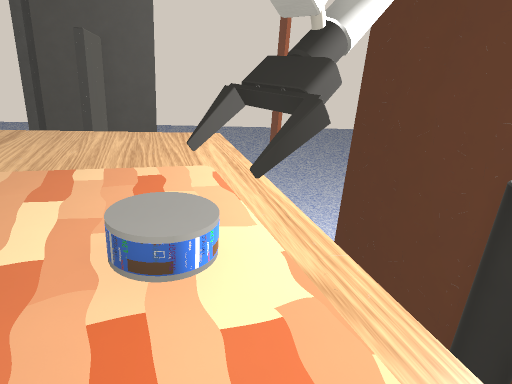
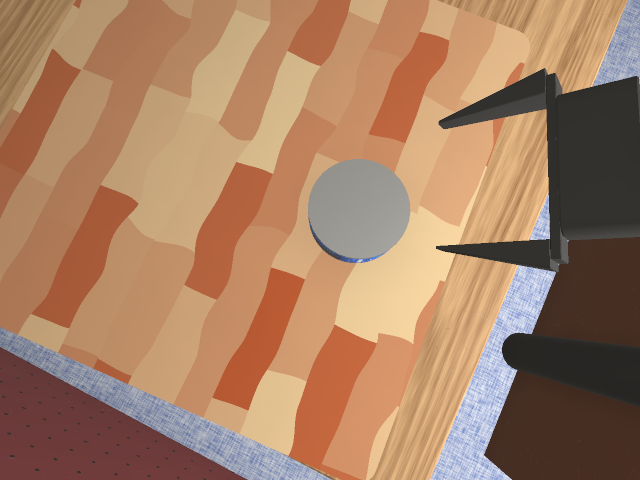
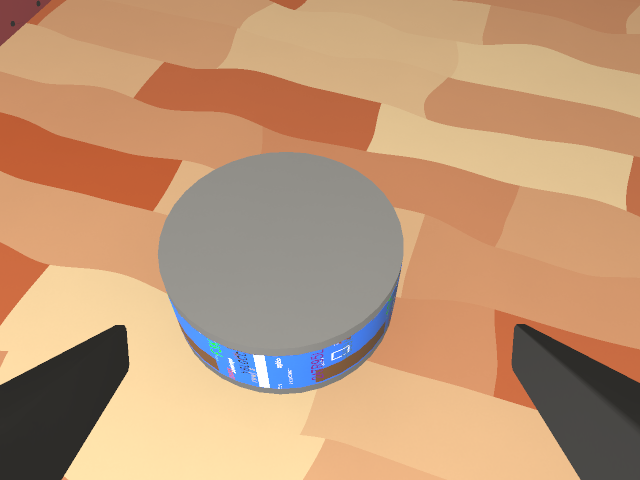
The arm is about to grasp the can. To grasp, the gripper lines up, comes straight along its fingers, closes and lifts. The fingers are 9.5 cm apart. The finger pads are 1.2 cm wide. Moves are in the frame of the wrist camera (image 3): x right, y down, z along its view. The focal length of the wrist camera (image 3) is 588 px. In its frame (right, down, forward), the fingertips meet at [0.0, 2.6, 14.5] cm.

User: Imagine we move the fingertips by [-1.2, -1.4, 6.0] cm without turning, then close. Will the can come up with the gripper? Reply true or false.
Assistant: true

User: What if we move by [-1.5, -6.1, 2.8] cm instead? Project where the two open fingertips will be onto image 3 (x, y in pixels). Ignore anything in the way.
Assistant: [109, 121] and [432, 121]

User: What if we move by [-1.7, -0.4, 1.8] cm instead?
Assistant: [85, 318] and [428, 317]

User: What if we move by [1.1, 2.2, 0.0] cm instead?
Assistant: [172, 433] and [557, 433]

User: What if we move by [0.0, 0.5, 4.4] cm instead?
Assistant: [172, 338] and [468, 338]

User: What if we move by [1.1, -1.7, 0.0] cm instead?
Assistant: [172, 276] and [556, 275]
